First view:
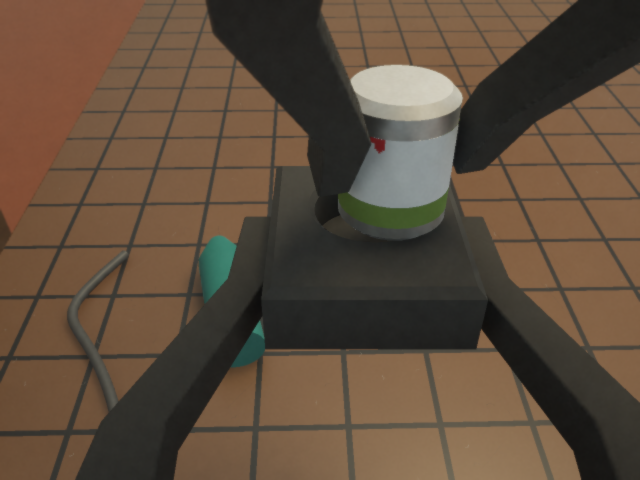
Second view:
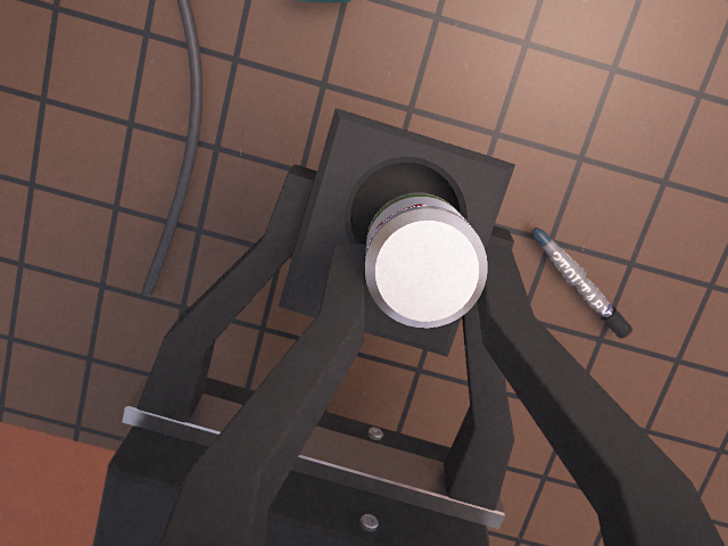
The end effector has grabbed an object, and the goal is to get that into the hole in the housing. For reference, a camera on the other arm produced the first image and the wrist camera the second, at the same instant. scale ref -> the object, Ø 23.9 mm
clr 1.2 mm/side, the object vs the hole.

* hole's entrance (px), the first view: x=370, y=204
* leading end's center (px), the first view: x=390, y=213
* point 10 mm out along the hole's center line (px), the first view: x=372, y=167
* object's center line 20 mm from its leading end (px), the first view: x=397, y=134
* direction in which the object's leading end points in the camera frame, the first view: [0.00, 0.80, 0.60]
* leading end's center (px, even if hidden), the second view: x=416, y=242
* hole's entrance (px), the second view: x=405, y=218
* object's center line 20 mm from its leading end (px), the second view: x=422, y=259
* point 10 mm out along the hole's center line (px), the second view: x=407, y=225
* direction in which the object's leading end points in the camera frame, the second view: [0.01, -0.22, 0.98]
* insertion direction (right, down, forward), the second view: [0.01, -0.22, 0.98]
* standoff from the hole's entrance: 0.4 mm
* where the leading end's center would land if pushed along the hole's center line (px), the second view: x=416, y=241
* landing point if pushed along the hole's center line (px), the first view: x=390, y=215
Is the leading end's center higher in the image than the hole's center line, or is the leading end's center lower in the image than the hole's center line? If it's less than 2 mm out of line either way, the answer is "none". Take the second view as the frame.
lower
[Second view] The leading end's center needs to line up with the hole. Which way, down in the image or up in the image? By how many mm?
5.5 mm up
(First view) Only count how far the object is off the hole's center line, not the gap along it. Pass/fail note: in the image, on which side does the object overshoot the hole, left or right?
Right
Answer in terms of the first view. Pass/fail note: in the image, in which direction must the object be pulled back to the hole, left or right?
Left
